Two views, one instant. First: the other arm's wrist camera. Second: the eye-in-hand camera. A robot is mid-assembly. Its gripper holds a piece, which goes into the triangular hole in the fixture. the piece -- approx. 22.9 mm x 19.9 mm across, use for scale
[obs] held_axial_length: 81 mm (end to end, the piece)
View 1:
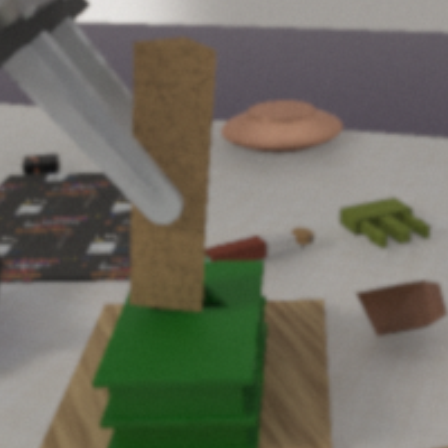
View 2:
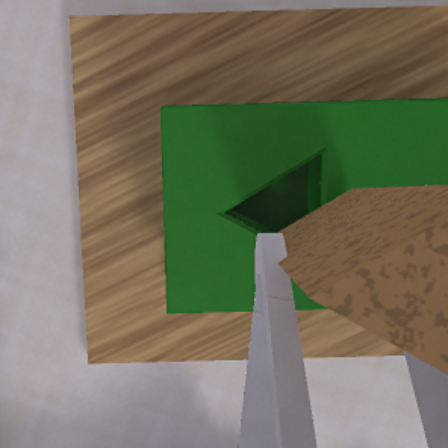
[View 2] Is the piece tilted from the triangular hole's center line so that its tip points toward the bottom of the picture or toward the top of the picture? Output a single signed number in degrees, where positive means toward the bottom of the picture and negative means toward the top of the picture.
8
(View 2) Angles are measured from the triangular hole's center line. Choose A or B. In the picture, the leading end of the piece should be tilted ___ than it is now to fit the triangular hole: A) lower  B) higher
B
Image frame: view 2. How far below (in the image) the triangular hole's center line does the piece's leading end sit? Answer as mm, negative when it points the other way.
6.4
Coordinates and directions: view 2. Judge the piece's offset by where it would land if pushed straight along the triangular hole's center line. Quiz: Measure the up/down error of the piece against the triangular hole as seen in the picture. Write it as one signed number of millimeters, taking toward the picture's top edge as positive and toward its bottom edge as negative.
-6.4 mm
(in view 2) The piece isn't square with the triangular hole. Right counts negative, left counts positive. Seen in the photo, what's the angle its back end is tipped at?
3°
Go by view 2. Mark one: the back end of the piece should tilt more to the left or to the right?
right
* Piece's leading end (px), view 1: [168, 299]
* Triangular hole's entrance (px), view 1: [191, 296]
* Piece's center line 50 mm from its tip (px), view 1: [174, 149]
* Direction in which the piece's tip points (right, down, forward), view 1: [-0.09, 0.89, 0.44]
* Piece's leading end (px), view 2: [320, 242]
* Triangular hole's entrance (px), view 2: [289, 211]
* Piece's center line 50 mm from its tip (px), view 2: [373, 266]
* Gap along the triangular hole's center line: 2.6 mm
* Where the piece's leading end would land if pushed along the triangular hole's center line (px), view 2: [318, 240]
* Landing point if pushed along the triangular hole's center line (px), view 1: [169, 306]
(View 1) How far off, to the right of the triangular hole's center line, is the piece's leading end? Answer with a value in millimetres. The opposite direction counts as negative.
-7.6
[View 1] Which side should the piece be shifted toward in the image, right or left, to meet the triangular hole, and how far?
Right, 7.6 mm
